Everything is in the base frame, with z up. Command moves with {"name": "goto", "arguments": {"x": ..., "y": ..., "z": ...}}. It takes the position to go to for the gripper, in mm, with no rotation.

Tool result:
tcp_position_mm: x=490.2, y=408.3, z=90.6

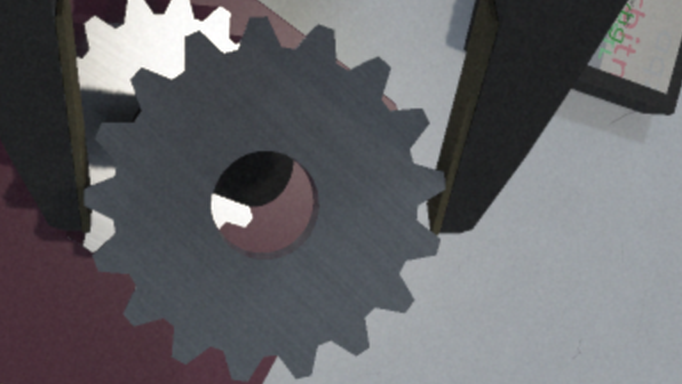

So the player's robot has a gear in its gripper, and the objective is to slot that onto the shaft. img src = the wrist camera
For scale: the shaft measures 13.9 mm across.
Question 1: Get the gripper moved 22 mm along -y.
{"name": "goto", "arguments": {"x": 490.2, "y": 386.3, "z": 90.6}}
